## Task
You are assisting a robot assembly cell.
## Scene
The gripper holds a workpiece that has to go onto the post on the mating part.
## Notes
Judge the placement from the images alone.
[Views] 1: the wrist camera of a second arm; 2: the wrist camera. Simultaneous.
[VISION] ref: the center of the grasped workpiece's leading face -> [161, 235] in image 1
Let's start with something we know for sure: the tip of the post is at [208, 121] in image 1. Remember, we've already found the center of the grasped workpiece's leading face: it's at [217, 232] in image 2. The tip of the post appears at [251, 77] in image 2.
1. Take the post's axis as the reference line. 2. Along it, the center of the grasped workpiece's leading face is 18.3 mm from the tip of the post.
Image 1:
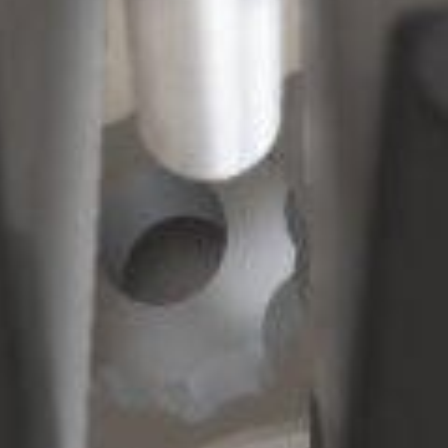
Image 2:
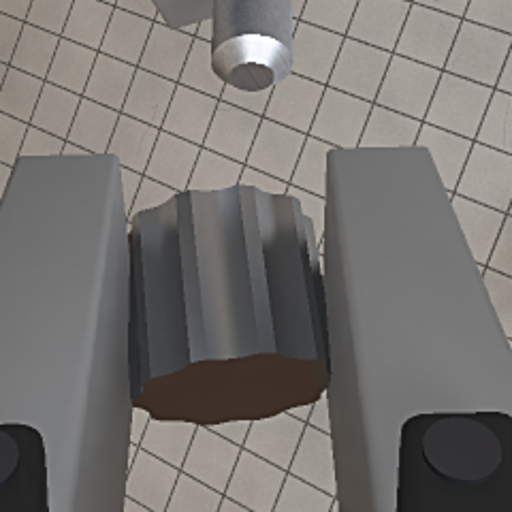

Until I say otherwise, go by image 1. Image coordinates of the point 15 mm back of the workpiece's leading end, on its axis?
[185, 283]

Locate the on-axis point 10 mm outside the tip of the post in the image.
[211, 187]

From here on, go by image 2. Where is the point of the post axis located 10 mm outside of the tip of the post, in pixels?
[251, 153]

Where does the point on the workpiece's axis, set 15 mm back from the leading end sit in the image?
[234, 383]

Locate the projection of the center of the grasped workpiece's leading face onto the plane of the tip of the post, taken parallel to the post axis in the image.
[221, 86]

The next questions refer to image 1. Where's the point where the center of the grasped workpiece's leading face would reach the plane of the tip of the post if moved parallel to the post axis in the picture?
[150, 120]

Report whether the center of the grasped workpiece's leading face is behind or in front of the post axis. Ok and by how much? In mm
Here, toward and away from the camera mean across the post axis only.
Behind, 0.4 mm

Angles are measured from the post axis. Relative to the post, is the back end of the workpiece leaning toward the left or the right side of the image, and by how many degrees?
Toward the right side, 5 degrees

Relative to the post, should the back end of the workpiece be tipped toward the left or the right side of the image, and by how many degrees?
Toward the left side, 5 degrees

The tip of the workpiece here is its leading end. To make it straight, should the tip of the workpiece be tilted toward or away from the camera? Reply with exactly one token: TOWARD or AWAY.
AWAY

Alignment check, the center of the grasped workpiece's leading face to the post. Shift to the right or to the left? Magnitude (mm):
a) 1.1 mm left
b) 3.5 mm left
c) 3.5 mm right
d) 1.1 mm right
c

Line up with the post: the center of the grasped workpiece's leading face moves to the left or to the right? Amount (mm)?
Right, 3.5 mm

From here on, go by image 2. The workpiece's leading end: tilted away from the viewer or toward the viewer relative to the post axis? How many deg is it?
Toward, 5°

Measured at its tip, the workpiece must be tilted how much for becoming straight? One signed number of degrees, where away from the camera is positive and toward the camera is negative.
+5°
